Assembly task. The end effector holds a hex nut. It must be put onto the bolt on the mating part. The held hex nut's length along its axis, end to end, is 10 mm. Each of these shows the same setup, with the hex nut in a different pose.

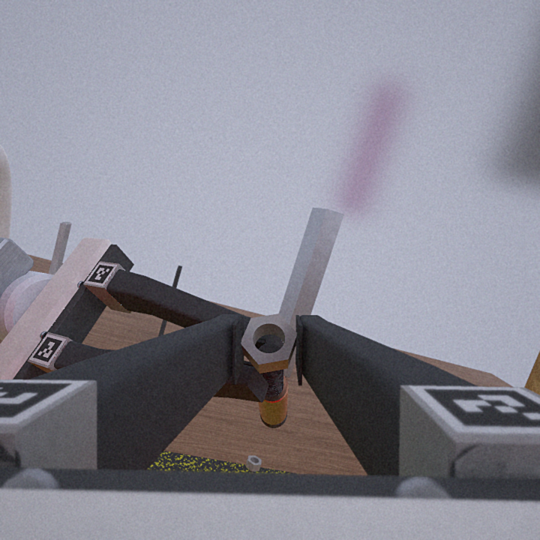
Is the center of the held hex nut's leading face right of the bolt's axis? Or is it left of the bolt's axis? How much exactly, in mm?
0.0 mm

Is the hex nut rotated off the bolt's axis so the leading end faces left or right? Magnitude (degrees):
0 degrees

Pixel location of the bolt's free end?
(270, 355)

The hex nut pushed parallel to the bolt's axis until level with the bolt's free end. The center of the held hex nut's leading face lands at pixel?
(270, 355)

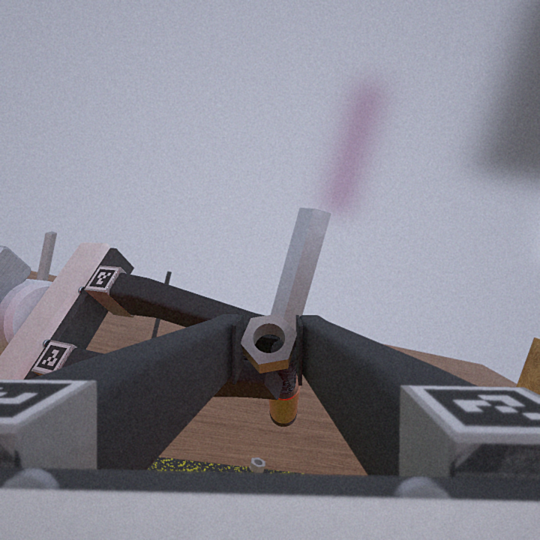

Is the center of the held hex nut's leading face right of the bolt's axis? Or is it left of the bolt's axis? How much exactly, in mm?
6.1 mm left

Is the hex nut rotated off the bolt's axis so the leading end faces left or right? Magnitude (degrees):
0 degrees

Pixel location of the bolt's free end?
(284, 351)

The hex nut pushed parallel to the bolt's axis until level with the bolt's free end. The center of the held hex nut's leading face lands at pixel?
(269, 352)

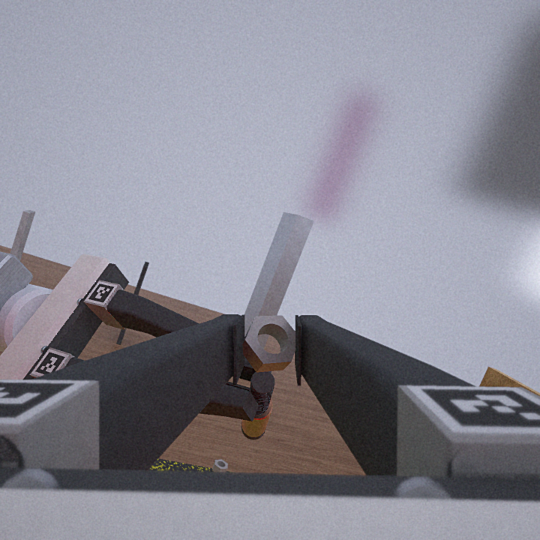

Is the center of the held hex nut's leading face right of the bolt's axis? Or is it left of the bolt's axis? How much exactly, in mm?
1.5 mm left

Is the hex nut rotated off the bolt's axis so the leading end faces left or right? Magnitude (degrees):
12 degrees left

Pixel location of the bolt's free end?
(263, 381)

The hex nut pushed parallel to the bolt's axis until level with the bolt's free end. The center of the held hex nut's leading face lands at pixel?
(260, 377)

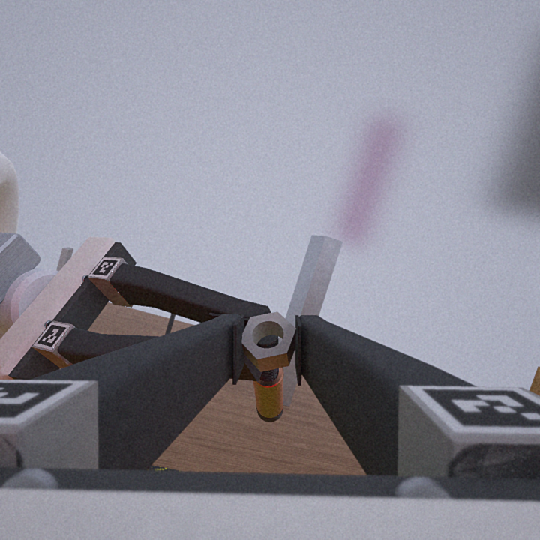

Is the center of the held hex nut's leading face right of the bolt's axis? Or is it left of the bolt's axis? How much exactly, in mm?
2.0 mm right

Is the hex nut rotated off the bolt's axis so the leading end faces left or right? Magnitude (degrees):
5 degrees right

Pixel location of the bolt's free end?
(265, 333)

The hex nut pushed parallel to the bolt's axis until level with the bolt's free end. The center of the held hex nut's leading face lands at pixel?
(271, 358)

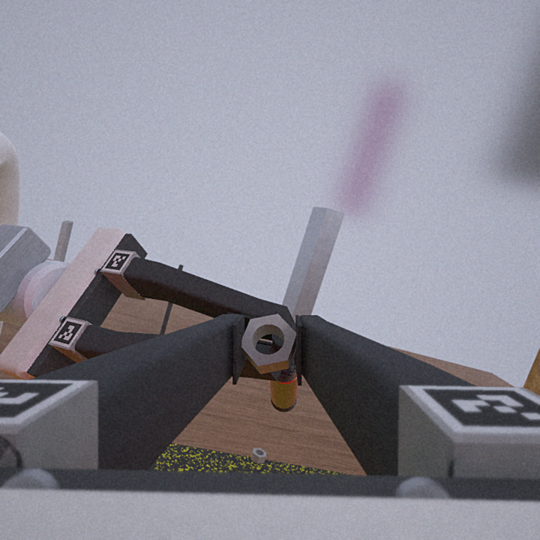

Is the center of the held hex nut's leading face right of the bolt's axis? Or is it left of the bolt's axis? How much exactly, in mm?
6.3 mm left

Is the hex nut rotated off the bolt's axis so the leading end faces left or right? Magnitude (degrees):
3 degrees right

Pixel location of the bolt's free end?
(285, 335)

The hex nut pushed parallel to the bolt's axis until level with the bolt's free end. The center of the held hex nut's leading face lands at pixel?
(270, 357)

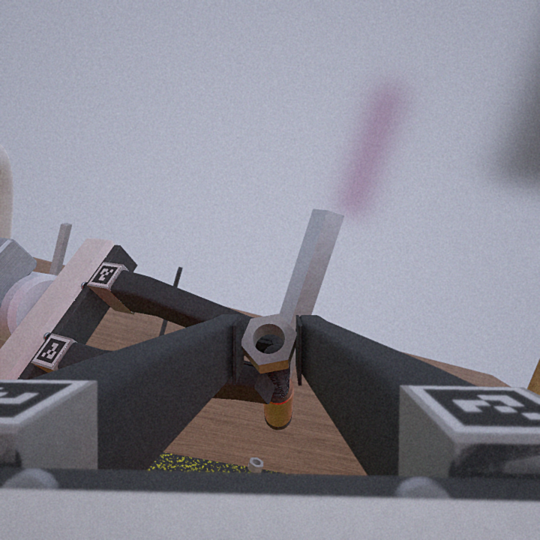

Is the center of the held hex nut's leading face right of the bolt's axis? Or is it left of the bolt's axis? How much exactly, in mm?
2.6 mm left

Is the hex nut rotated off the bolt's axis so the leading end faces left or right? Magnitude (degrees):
2 degrees right

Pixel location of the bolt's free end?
(276, 356)

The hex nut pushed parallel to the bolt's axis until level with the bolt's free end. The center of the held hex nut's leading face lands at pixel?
(270, 354)

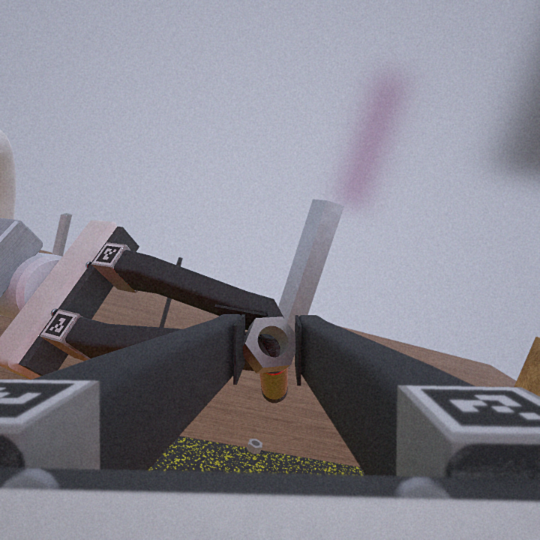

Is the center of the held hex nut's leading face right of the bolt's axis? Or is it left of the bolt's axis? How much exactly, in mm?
3.0 mm left

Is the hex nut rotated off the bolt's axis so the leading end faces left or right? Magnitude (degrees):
18 degrees left

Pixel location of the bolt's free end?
(271, 327)

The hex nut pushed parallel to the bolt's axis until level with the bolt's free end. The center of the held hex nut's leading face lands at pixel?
(266, 357)

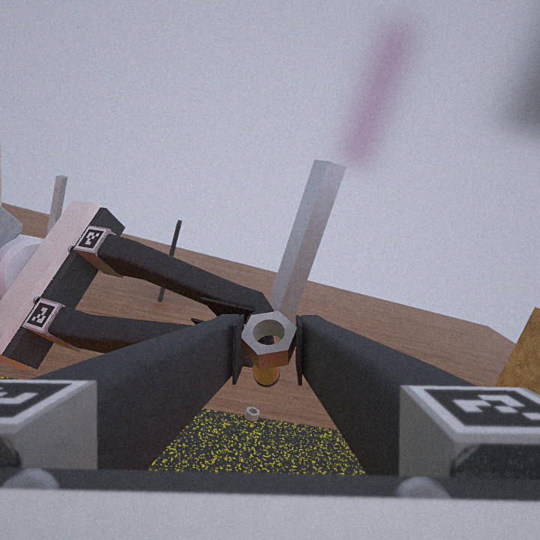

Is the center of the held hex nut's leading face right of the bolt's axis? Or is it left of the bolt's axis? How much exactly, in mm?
3.3 mm right

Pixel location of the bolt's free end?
(258, 323)

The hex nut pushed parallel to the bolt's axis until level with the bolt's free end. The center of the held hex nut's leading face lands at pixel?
(270, 350)
